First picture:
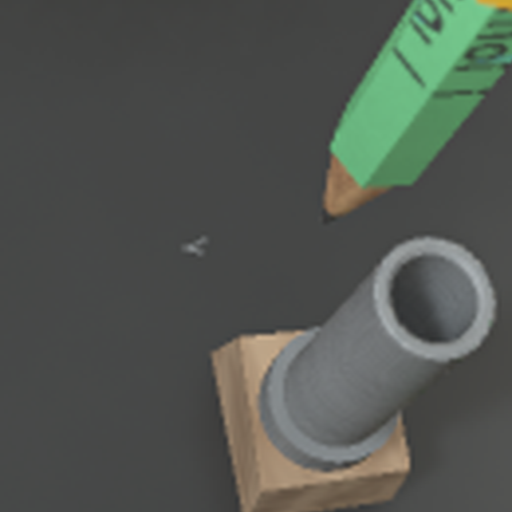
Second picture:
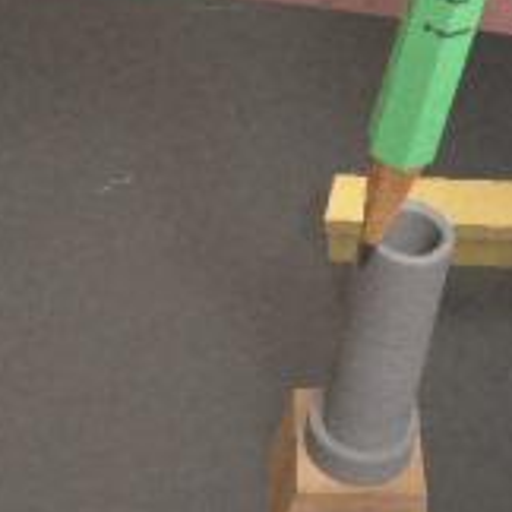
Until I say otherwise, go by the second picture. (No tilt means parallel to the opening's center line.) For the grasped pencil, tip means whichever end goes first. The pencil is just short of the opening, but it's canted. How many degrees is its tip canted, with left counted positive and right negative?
+3°

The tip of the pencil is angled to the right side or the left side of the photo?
It is angled to the left side.

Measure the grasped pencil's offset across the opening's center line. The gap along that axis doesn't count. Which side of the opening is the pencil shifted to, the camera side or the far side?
The camera side, 15.4 mm.

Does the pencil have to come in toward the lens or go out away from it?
out

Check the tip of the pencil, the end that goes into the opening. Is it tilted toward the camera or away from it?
Away from it

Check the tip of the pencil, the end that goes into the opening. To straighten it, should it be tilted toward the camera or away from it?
Toward the camera

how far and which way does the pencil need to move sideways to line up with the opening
6.0 mm right
